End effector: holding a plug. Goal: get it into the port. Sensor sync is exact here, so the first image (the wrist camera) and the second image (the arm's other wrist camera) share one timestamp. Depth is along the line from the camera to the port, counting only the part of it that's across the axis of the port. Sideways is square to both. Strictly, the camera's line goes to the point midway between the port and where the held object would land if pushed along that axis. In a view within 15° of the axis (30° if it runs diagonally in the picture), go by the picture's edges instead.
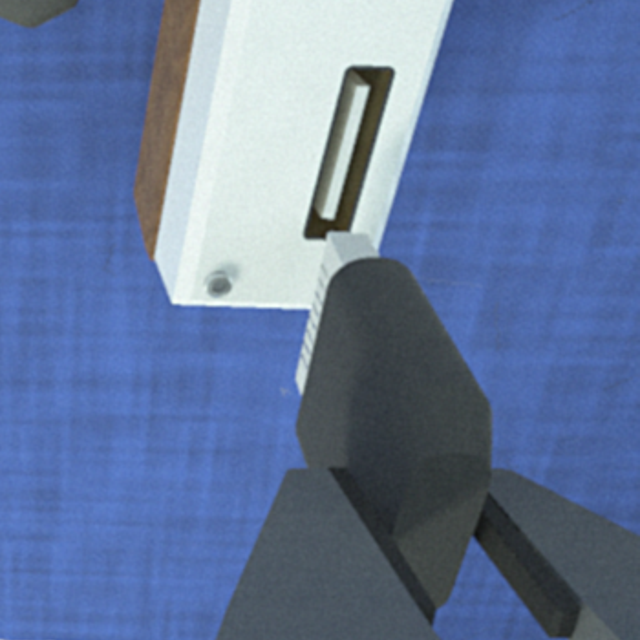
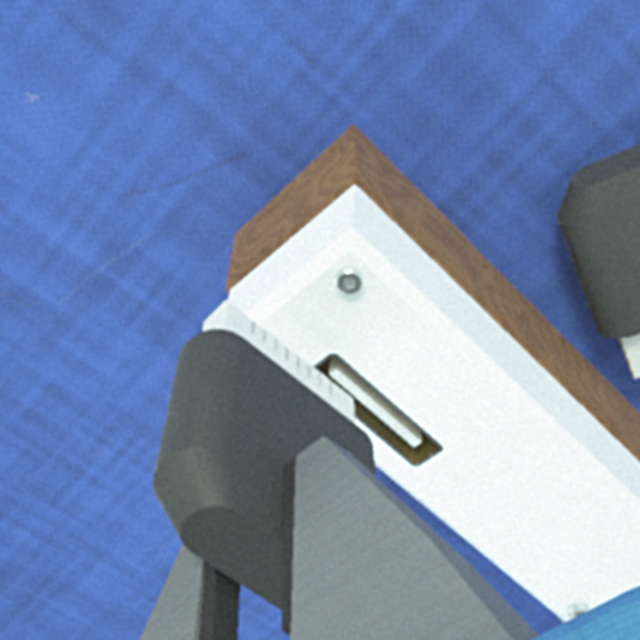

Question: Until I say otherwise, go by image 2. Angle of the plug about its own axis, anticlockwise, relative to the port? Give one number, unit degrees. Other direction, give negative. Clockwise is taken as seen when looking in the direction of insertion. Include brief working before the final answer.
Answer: Across its tip, its midline runs from [214, 310] to [342, 408]
Matched to the port, that would run from [217, 308] to [339, 410]
So it's rolled about 2° anticlockwise
Answer: 2
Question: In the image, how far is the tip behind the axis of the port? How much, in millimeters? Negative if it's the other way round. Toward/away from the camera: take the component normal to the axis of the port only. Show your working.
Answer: Image 2: tip at [280, 361], port at [376, 412]
Image 1: tip at [329, 309], port at [346, 157]
Let g be the gap along the axis, d the offset away from image 2's camera, and s the offset to the right in image 2
s ≈ -15.9 mm
In image 2 it looks -7.3 mm out along the axis: 0.64 g + 0.77 d + 0.06 s = -7.3
In image 1 it looks -15.2 mm across the axis (right is positive): 1.0 d + 0.06 s = -15.2
Solving: g = 7.2 mm, d = -14.2 mm
Answer: -14.2
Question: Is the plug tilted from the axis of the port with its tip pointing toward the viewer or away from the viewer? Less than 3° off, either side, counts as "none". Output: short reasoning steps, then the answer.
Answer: Tip at [280, 361]
30 mm back along its center line: [275, 489]
If it were straight, that would be at [258, 500]
The difference has a component of 12.5 px toward the viewer
At about 5.6 px/mm, that's 12.5 / 5.6 = 2.2 mm
Its tail end leans asin(2.2 / 30) = 4° that way, so its tip points away from the viewer
Answer: away
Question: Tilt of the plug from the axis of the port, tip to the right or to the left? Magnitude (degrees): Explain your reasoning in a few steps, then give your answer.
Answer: Tip at [280, 361]
30 mm back along its center line: [275, 489]
If it were straight, that would be at [258, 500]
The difference has a component of 16.4 px to the right
At about 7.83 px/mm, that's 16.4 / 7.83 = 2.1 mm
Its tail end leans asin(2.1 / 30) = 4° that way, so its tip points to the left
Answer: left, 4°
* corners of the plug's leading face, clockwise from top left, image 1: [327, 230], [368, 232], [331, 381], [294, 379]
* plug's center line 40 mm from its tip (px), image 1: [418, 509]
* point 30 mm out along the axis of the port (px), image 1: [440, 270]
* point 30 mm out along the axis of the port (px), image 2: [372, 546]
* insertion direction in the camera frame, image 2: [0.09, -0.61, 0.79]
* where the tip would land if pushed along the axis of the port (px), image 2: [285, 334]
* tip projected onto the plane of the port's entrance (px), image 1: [313, 282]
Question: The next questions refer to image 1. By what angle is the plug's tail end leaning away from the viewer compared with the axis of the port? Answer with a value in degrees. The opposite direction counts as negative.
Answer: -4
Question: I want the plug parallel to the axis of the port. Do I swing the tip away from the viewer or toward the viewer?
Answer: toward
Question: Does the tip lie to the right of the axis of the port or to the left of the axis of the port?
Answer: left
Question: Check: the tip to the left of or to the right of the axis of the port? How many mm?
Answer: left, 14.0 mm
